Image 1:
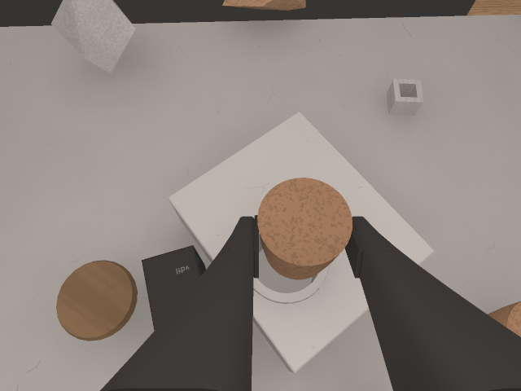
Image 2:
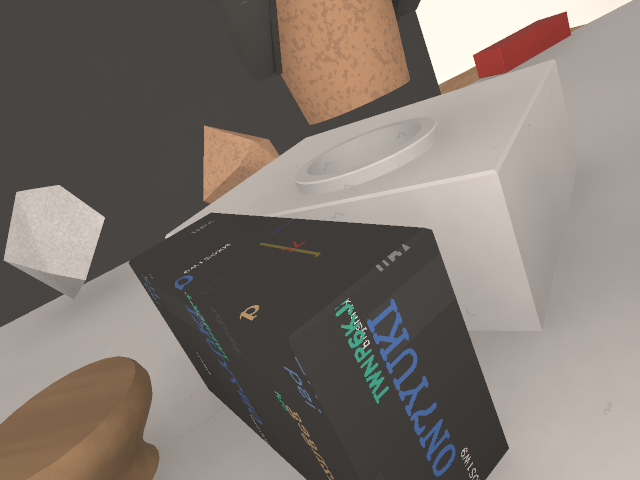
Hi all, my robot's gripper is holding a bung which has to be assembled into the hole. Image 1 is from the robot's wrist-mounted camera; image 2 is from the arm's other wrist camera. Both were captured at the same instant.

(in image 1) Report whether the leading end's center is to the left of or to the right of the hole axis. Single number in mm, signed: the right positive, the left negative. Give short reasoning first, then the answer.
Leading end at [297, 246], hole at [285, 257]
Gap along the axis ≈ 10.8 mm
Pushed straight in, it lands at [294, 253]
Its miss has a component of 7.8 px to the right
Scale that way ≈ 2.27 px/mm
Offset = 7.8 / 2.27 = 3.4 mm
So: 3.4
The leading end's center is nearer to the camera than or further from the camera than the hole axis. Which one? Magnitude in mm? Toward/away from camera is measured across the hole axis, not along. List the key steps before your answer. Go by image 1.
Image 1: leading end at [297, 246], hole at [285, 257]
Image 2: leading end at [358, 101], hole at [362, 148]
Let g be the gap along the axis, d the offset away from image 1's camera, and s the offset to the right in image 1
s ≈ 3.5 mm
In image 1 it looks 5.3 mm out along the axis: 0.25 g + 0.97 d - 0.04 s = 5.3
In image 2 it looks 11.2 mm out along the axis: 0.98 g + 0.21 d + 0.02 s = 11.2
Solving: g = 10.7 mm, d = 2.8 mm
So: 2.8 mm further
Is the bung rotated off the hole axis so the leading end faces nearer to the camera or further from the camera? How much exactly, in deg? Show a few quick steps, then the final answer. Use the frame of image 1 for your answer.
Leading end at [297, 246]
30 mm back along its center line: [304, 219]
If it were straight, that would be at [304, 223]
The difference has a component of 3.3 px further from the camera
At about 2.71 px/mm, that's 3.3 / 2.71 = 1.2 mm
Its upper end leans asin(1.2 / 30) = 2° that way, so its leading end points nearer to the camera
So: 2° nearer
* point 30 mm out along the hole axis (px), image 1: [290, 237]
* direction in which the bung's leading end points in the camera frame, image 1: [0.00, 0.44, 0.90]
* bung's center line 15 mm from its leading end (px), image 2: [335, 43]
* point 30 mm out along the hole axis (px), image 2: [317, 30]
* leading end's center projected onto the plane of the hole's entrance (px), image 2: [373, 141]
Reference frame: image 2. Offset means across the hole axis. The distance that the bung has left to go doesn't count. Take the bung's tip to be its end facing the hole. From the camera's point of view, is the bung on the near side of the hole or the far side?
The far side.
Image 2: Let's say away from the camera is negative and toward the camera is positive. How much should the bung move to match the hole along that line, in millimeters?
+3.1 mm
